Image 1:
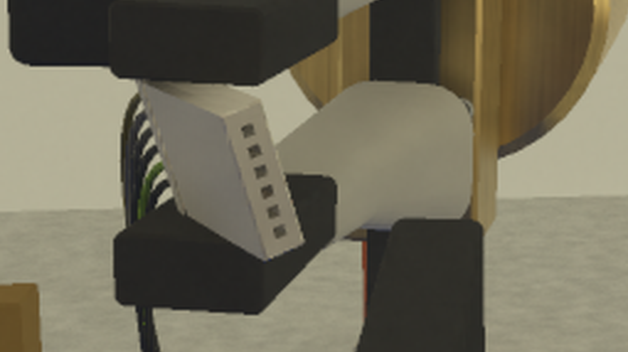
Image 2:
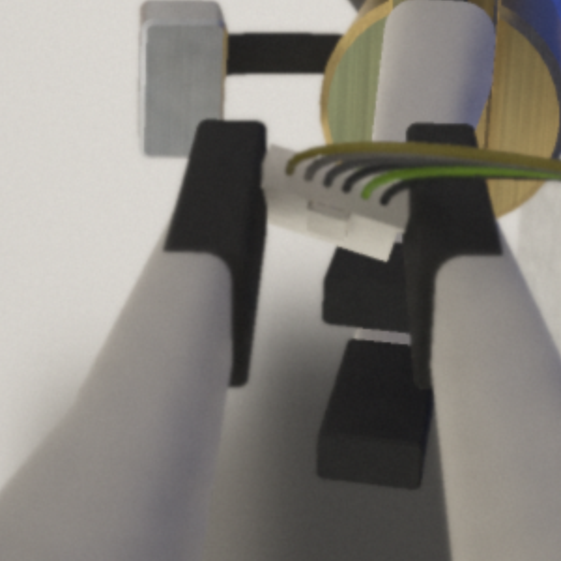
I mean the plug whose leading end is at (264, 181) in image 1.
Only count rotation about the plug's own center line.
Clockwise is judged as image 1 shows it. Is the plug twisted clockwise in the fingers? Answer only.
no

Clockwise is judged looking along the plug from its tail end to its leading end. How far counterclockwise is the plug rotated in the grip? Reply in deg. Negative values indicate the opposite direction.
-16.7

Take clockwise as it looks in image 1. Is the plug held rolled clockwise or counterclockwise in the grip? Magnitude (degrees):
16.7 degrees counterclockwise

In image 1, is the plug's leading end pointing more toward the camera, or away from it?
toward

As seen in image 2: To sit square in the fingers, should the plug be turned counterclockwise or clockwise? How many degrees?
16.7 degrees counterclockwise

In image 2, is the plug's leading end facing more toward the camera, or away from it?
away
